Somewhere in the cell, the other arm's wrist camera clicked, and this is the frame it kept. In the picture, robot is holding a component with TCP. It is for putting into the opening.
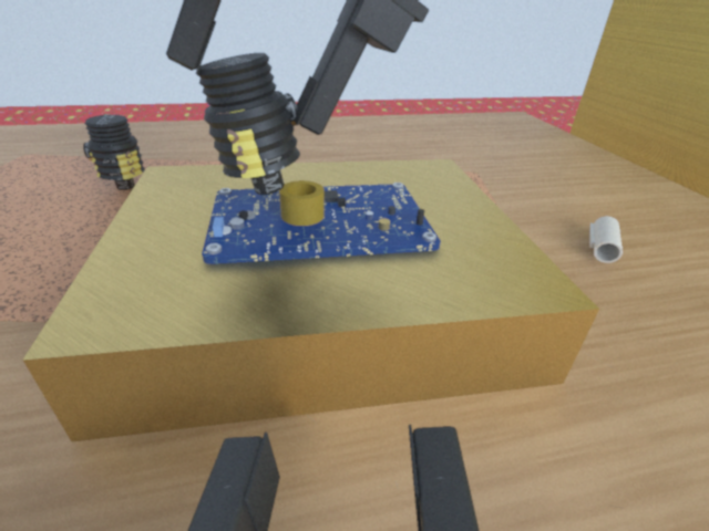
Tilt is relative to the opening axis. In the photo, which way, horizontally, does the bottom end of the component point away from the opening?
Right

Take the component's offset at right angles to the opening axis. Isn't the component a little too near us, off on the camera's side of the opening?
Yes

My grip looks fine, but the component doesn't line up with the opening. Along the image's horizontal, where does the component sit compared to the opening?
To the left of it.
